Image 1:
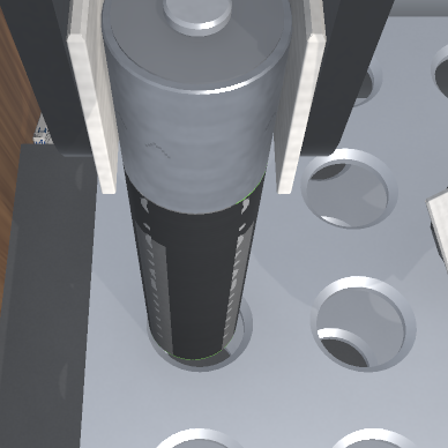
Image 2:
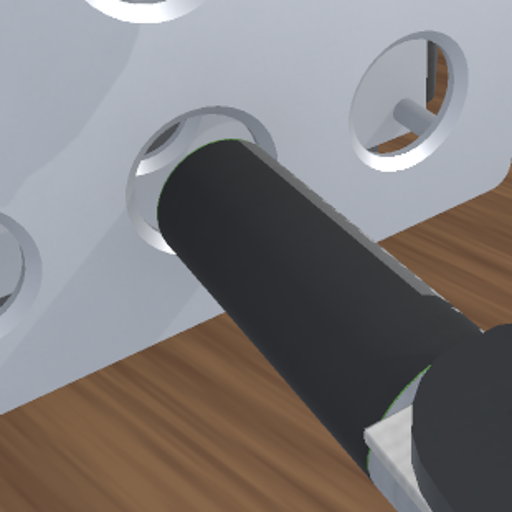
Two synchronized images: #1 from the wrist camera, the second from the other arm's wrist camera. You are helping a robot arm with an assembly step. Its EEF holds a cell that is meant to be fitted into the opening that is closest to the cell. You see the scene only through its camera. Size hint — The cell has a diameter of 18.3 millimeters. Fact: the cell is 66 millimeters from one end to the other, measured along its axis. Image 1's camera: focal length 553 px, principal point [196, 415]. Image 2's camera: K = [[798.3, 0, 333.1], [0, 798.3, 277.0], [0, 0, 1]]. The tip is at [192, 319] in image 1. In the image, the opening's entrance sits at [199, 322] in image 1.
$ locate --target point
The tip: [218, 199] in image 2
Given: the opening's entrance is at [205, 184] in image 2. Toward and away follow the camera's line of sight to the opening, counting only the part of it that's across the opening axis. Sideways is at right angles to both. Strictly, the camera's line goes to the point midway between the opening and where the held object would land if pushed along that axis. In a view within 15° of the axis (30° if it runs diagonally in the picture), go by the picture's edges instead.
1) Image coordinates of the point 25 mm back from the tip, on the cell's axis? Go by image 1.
[193, 251]
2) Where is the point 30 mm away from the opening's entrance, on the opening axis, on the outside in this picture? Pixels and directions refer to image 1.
[201, 235]
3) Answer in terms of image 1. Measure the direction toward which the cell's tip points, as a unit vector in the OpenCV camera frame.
[-0.01, 0.28, 0.96]
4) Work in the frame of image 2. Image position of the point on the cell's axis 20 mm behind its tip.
[296, 275]
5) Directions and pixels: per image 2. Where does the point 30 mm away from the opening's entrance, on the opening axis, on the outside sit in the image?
[320, 306]
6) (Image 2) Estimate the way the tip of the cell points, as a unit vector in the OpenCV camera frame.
[-0.56, -0.52, 0.65]
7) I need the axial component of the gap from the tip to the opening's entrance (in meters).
0.0024
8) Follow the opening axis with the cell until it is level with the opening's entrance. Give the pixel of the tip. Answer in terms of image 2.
[210, 191]
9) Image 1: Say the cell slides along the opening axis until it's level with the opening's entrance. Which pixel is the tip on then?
[192, 324]
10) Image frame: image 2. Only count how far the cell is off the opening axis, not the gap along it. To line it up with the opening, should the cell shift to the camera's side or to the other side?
the camera's side
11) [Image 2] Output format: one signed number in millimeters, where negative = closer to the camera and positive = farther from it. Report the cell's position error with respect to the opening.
1.6
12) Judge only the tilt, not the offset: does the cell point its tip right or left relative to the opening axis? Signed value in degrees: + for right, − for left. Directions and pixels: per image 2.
-2
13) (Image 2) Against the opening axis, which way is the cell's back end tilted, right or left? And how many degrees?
2° right
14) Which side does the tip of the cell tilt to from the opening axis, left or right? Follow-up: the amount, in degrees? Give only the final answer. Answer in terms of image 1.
1° left
